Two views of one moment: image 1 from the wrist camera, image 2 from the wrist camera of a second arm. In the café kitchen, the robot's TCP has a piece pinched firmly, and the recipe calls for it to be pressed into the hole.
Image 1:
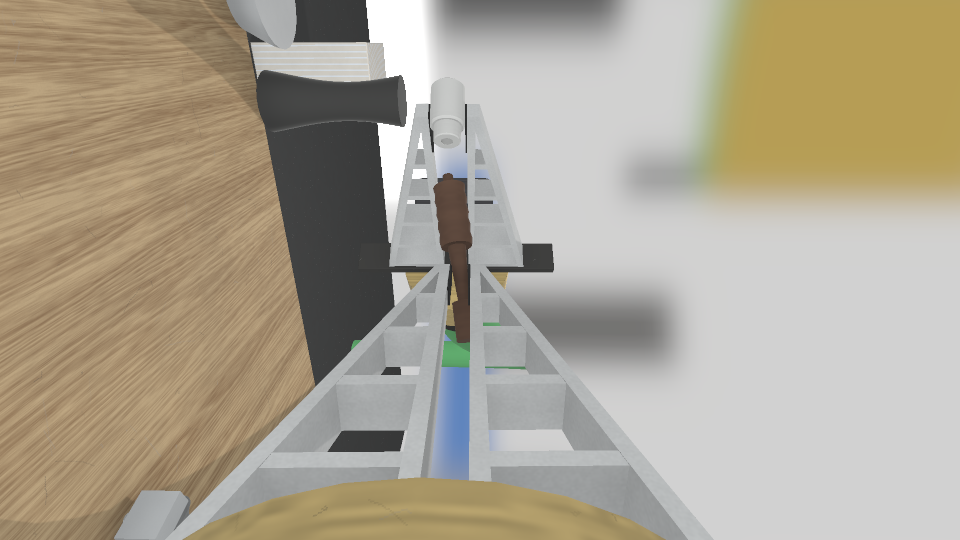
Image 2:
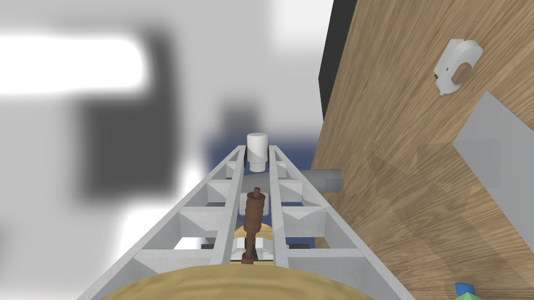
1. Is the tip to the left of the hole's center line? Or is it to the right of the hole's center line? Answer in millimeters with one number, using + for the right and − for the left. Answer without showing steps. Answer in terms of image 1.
0.5
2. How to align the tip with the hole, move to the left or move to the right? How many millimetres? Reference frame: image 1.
0.5 mm left
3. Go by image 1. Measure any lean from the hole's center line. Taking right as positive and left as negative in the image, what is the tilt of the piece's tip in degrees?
-7°
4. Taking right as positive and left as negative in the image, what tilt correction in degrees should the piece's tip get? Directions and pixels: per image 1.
7°
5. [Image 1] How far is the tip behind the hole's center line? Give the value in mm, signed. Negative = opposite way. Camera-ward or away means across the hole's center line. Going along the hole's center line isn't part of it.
8.0
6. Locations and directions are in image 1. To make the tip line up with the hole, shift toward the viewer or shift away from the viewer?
toward
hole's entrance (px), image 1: (447, 141)
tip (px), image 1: (447, 175)
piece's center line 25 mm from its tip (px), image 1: (455, 235)
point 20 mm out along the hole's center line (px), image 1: (446, 189)
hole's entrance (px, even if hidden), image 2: (257, 169)
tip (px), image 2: (257, 188)
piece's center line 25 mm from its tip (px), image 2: (252, 222)
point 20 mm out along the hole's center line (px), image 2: (257, 197)
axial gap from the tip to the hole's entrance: 9.8 mm
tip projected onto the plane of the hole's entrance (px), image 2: (257, 173)
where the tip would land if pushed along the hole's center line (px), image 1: (448, 153)
